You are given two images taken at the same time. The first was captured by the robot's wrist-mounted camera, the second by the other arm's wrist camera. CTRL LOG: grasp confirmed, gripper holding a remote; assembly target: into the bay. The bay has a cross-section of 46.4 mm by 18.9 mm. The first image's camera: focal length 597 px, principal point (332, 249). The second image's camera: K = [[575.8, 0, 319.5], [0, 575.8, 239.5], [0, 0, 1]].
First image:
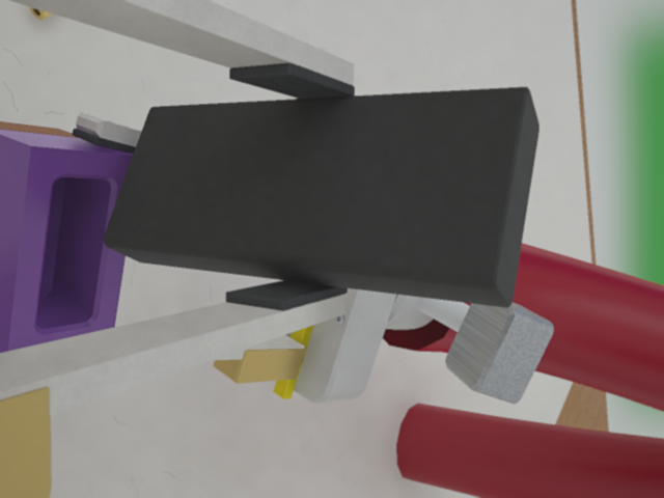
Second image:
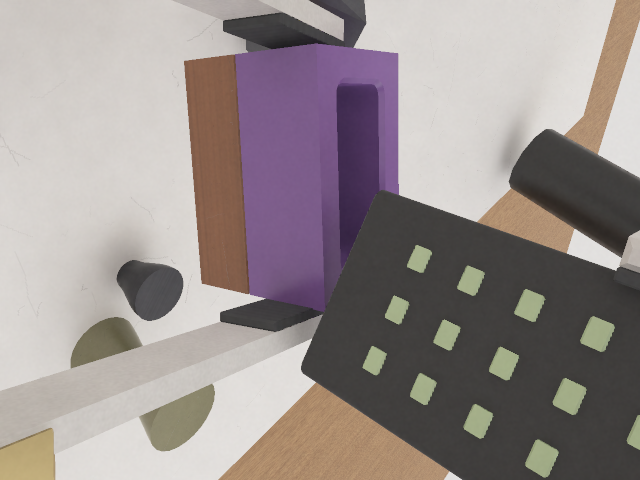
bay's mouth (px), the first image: (76, 255)
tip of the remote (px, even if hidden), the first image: (147, 184)
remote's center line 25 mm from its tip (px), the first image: (210, 186)
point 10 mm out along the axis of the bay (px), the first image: (96, 265)
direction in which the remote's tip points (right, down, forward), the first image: [-0.87, -0.08, 0.48]
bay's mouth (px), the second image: (363, 176)
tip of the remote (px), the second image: (357, 286)
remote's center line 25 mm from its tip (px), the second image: (448, 331)
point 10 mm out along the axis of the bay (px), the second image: (397, 178)
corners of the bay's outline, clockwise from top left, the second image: (339, 82), (382, 84), (383, 256), (343, 272)
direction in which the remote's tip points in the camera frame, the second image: [-0.72, -0.33, 0.61]
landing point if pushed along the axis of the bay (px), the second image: (330, 281)
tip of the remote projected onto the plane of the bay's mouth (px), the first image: (130, 178)
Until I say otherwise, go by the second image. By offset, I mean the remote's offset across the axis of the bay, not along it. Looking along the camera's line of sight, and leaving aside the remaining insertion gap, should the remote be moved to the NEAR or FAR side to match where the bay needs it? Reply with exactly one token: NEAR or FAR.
FAR
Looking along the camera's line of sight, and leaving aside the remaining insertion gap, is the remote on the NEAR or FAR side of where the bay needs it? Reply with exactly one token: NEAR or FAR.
NEAR
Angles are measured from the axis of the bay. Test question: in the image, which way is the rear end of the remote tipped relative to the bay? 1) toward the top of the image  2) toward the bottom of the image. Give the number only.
2
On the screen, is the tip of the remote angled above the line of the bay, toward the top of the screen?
Yes
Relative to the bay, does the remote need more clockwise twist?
No.
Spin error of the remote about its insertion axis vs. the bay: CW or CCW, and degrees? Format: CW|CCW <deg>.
CW 24
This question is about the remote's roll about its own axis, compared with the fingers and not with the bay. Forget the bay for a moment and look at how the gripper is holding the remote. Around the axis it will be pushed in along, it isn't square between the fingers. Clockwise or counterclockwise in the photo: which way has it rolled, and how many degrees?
clockwise, 24 degrees
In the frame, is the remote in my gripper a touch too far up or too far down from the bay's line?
down
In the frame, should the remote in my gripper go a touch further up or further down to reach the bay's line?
up
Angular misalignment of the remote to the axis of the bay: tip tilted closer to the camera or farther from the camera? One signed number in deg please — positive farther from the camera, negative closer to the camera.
2
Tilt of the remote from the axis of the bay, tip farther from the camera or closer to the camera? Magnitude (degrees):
2° farther
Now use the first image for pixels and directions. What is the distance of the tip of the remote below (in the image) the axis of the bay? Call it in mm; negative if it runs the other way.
-27.8
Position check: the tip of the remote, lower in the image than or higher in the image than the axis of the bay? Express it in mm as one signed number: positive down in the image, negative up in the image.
-27.8
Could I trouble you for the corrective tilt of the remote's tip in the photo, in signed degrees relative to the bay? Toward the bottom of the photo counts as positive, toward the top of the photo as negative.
-13°
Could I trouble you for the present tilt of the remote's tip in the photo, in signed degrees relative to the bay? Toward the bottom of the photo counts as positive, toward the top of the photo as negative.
+13°
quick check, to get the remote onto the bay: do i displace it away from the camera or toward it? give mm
toward the camera, 5.6 mm
